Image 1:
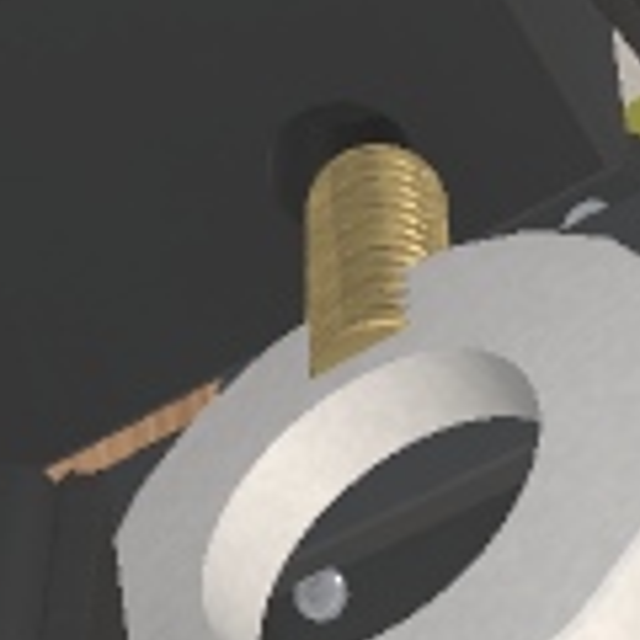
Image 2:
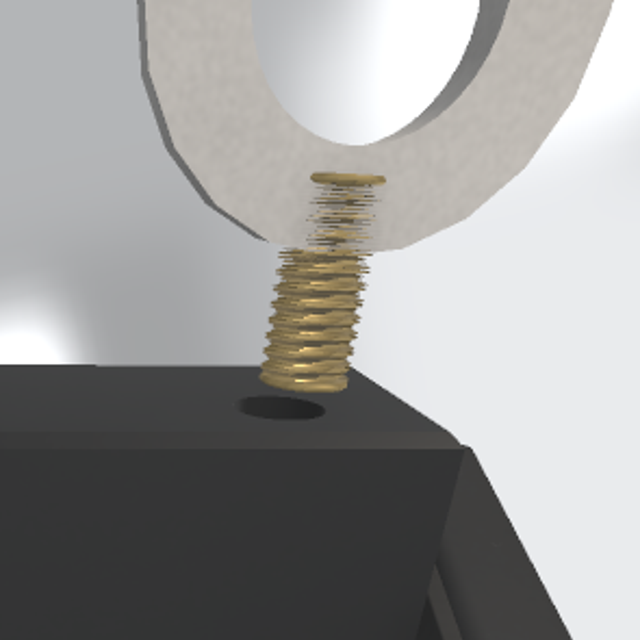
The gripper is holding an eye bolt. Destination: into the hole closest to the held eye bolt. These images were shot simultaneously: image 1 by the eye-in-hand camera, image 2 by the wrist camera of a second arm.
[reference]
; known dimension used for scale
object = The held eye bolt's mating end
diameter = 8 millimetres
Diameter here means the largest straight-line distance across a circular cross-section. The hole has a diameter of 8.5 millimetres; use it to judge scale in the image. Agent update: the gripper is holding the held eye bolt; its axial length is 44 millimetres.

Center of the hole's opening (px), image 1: [341, 171]
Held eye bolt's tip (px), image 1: [376, 205]
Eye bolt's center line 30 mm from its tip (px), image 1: [393, 572]
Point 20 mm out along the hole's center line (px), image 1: [341, 406]
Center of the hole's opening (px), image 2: [279, 407]
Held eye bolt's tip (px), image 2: [302, 383]
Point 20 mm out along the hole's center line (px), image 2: [313, 154]
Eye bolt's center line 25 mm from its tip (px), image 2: [363, 36]
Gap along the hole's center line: 2.5 mm
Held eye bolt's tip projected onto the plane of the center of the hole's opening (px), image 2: [298, 411]
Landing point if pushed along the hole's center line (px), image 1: [376, 179]

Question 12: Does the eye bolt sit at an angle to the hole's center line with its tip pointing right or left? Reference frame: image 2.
Left

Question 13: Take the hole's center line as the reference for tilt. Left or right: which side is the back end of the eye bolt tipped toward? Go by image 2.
Right

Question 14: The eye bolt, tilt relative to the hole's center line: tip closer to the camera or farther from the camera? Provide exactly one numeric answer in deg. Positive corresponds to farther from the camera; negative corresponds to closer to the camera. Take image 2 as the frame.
-2
